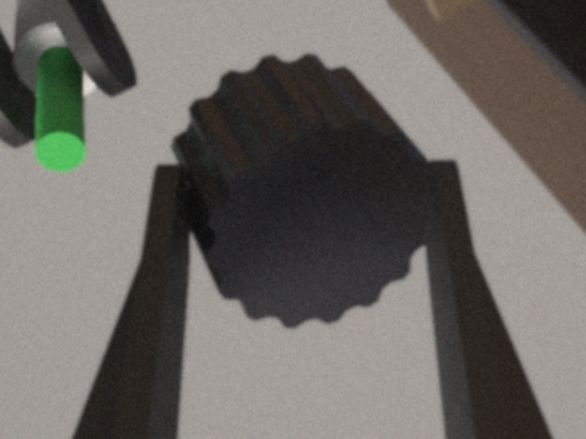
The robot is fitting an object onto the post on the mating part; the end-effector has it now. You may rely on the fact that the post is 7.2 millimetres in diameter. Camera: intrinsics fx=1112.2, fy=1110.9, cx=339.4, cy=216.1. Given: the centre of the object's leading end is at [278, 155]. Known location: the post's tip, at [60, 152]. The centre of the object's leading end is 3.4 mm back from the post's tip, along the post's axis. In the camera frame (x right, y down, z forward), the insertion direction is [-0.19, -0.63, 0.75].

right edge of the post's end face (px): [85, 149]
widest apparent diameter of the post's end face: 50 px
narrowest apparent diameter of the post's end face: 39 px
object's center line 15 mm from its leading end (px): [311, 207]
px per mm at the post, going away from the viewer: 5.6
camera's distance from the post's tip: 16.9 cm
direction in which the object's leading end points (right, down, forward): [-0.35, -0.53, 0.78]
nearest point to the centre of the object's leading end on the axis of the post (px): [60, 166]
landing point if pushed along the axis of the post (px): [275, 142]
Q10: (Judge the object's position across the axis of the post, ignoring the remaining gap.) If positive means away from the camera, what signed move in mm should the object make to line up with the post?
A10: -3 mm
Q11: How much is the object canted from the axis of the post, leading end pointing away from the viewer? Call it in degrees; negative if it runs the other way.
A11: 6
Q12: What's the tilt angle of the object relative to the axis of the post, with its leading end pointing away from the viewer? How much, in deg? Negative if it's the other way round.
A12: 6
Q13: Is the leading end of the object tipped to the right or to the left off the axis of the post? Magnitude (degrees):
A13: left, 10 deg
